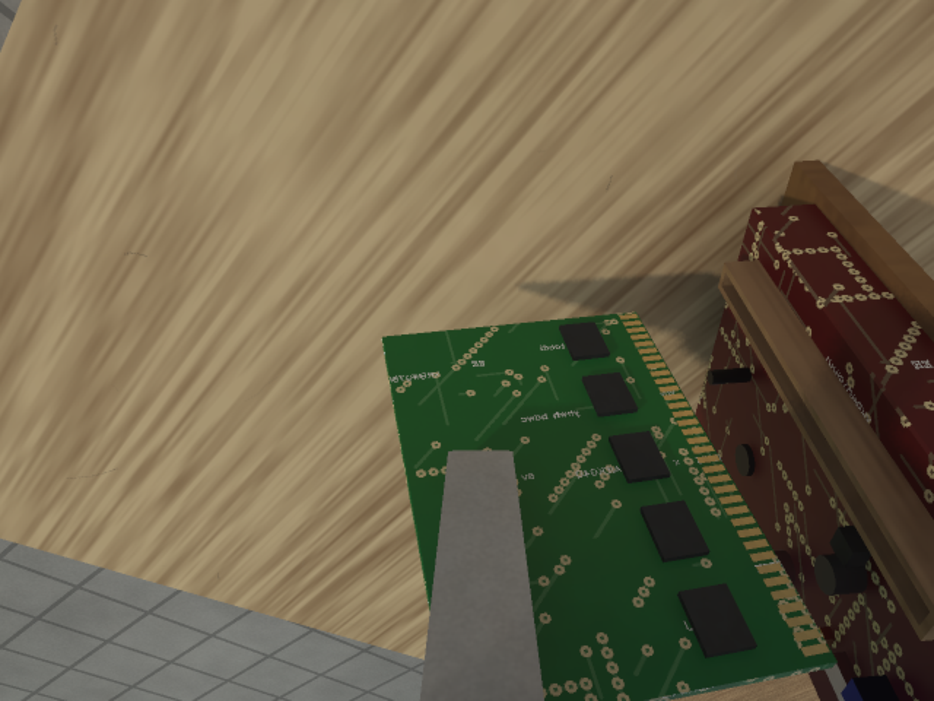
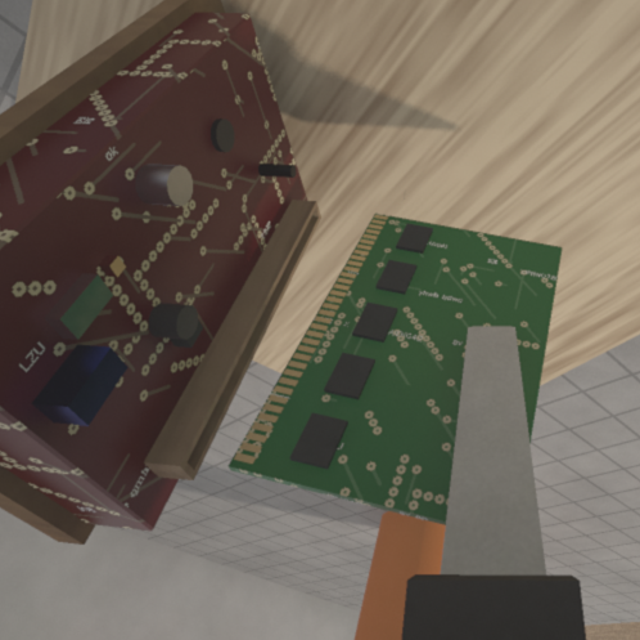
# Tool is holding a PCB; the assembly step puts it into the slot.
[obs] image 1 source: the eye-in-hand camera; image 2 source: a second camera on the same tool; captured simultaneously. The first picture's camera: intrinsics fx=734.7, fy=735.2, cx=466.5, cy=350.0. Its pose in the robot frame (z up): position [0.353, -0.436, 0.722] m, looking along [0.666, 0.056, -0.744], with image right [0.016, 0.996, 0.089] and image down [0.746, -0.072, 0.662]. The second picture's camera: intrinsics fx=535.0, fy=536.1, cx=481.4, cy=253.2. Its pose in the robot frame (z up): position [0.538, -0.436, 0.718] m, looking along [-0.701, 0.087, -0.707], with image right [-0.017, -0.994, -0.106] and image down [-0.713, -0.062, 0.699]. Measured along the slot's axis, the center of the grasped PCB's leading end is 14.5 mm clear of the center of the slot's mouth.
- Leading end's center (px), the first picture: (715, 452)
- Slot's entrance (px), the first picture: (801, 410)
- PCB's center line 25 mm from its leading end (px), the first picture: (569, 472)
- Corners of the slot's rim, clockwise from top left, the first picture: (725, 271), (930, 612), (919, 625), (721, 285)
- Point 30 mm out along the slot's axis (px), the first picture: (621, 424)
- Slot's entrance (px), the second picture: (267, 313)
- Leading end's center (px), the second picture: (317, 314)
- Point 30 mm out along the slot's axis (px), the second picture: (392, 322)
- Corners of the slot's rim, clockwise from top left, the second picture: (316, 207), (318, 217), (194, 470), (186, 462)
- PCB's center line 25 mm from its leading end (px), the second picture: (426, 337)
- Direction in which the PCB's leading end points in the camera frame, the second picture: [-0.98, -0.18, 0.12]
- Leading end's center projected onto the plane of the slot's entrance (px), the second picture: (254, 309)
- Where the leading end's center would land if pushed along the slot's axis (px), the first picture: (800, 445)
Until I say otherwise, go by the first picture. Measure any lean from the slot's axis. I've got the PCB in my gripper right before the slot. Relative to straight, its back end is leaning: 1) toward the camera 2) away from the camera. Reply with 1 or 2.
1
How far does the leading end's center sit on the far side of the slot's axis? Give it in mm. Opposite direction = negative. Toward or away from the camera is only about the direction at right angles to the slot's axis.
2
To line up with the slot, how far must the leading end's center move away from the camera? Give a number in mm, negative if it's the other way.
-2
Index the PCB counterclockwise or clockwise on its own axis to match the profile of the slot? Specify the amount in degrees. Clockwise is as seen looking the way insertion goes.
1.4 degrees counterclockwise
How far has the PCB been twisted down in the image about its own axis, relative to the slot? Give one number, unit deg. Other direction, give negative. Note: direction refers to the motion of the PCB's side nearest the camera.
1.4
